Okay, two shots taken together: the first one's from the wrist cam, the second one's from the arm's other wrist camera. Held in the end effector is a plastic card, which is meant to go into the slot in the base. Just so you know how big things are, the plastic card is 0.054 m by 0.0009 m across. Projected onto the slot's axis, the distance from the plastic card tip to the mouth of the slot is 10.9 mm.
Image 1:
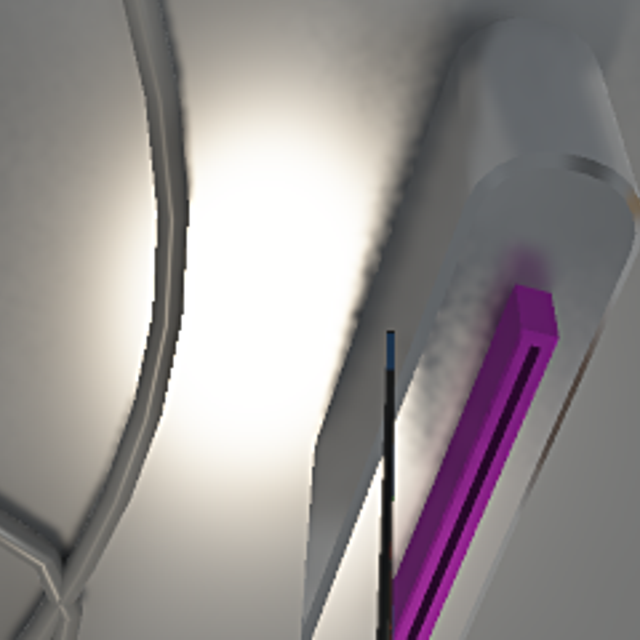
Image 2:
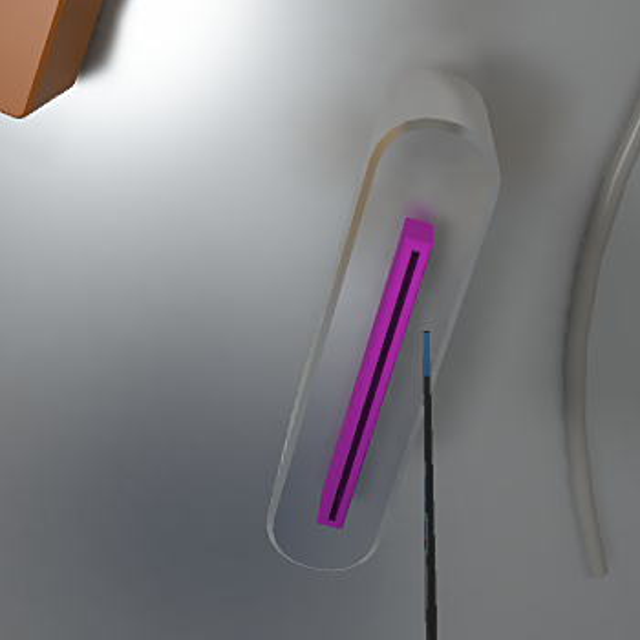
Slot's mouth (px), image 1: [464, 515]
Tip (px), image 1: [389, 545]
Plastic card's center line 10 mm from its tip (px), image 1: [388, 597]
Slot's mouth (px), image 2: [371, 393]
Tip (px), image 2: [426, 459]
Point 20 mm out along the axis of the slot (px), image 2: [364, 462]
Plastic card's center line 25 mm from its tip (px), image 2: [429, 595]
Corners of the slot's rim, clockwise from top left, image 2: [410, 255], [418, 257], [336, 516], [329, 515]
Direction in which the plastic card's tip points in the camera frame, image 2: [-0.03, -0.53, 0.85]
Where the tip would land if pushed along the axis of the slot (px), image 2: [426, 422]
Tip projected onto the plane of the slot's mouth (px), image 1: [389, 478]
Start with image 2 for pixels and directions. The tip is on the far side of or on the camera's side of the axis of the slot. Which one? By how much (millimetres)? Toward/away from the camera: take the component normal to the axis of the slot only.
Far side, 5 mm
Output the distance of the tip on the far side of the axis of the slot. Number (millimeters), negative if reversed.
5
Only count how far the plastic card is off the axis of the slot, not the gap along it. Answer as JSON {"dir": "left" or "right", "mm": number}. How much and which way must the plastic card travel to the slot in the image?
{"dir": "left", "mm": 10}
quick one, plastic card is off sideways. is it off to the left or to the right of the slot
to the right
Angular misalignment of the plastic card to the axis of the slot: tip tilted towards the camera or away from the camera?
Towards
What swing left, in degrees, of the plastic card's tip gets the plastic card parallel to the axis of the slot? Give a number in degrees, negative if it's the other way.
-2
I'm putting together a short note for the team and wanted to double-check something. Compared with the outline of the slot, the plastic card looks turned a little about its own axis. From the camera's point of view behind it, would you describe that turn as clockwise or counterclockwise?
Counterclockwise
